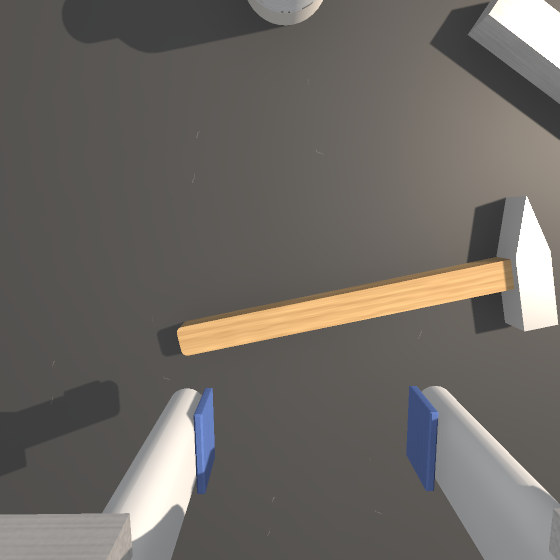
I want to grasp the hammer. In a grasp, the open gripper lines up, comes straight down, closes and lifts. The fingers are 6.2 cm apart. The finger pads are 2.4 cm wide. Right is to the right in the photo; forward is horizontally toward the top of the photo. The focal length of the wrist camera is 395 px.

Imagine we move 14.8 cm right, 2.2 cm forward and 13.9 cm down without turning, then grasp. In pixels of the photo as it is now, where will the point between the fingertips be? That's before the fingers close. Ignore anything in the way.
[518, 284]

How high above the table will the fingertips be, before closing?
0.8 cm

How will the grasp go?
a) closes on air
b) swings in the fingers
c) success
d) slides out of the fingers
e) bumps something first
e

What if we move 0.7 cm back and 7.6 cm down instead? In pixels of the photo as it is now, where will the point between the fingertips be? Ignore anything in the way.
[298, 358]

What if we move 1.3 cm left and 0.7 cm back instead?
[271, 441]
